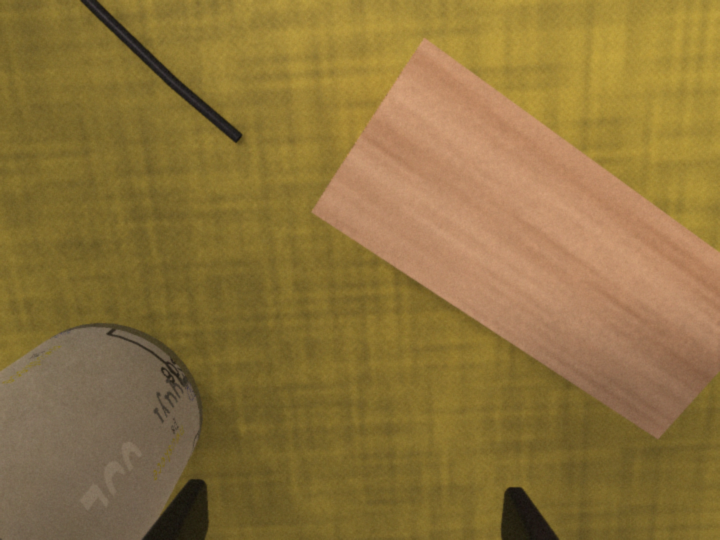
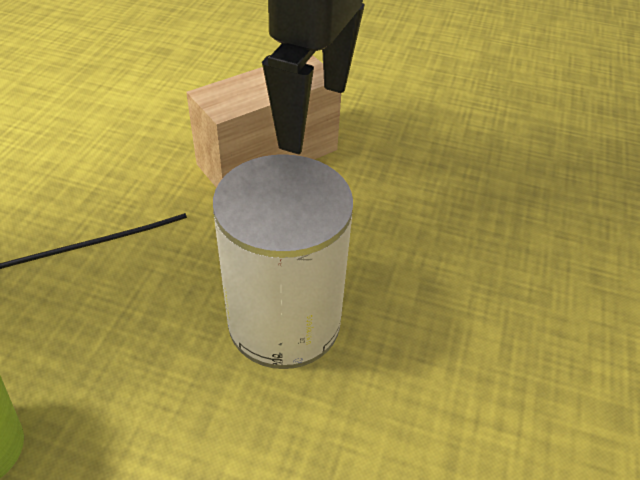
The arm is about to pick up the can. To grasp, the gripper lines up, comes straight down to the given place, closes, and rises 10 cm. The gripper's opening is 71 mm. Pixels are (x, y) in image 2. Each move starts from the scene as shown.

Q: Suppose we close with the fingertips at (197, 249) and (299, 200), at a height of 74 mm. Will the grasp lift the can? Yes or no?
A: No

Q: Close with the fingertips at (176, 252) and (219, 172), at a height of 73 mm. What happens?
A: The fingers miss it, and close on air.

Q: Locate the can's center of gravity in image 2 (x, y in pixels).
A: (284, 266)
